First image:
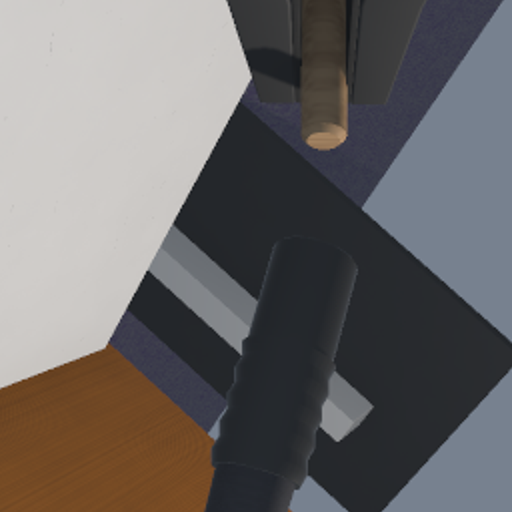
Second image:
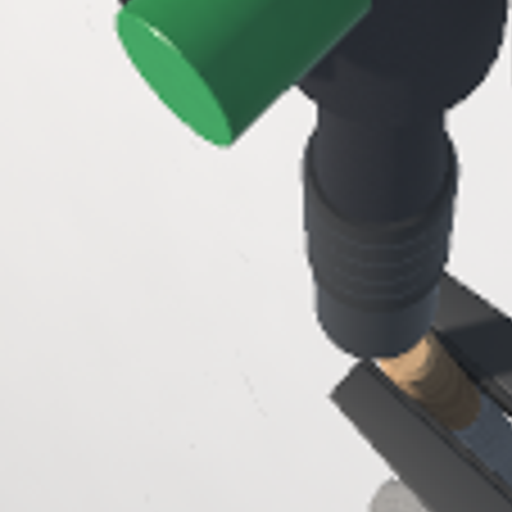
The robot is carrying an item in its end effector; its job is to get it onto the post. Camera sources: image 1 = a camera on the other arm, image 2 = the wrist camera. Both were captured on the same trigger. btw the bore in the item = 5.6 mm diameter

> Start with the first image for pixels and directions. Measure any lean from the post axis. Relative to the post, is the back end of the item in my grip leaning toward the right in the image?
No
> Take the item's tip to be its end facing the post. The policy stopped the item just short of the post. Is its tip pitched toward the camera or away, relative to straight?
Its tip is pitched away from the camera.
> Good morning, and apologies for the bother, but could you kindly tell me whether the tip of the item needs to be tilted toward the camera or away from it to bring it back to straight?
Toward
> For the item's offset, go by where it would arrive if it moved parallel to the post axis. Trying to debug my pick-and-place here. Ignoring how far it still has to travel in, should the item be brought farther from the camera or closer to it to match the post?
Closer
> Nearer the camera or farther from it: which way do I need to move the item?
Nearer the camera.
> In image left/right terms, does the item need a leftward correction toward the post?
No
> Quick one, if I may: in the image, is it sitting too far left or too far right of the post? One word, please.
left
